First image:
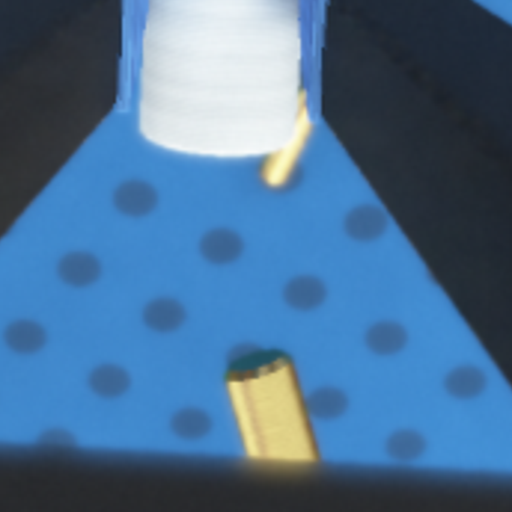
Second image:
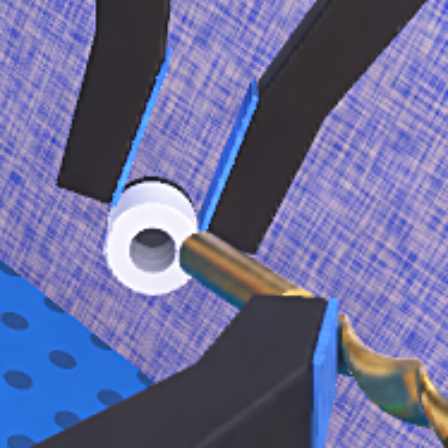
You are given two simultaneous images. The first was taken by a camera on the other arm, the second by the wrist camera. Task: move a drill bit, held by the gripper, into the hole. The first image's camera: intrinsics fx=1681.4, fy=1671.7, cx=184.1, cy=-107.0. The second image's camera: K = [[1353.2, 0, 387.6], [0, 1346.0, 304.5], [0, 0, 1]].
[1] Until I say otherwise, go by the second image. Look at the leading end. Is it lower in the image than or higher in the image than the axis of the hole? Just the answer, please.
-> Higher
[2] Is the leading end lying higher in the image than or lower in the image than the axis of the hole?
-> Higher
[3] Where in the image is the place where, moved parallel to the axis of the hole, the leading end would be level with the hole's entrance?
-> (194, 224)
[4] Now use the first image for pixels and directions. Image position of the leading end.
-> (255, 359)
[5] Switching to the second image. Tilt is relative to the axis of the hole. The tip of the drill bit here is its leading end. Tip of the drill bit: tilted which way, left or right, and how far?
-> 19° to the left
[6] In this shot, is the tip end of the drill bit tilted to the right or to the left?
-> It's tilted to the left.
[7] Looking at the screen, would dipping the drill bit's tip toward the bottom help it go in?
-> Yes
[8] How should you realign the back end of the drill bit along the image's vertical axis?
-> Tilt it up
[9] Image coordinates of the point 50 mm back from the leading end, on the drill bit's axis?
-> (375, 367)
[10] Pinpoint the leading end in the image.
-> (198, 253)
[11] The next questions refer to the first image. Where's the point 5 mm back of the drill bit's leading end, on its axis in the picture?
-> (271, 413)
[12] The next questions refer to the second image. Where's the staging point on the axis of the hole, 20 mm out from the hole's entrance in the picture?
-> (153, 284)
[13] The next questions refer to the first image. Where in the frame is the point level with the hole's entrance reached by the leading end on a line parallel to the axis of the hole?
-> (266, 154)
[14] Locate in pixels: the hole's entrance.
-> (217, 134)
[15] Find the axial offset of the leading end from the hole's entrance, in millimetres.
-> 18.8 mm
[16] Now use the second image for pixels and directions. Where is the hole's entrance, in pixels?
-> (152, 250)
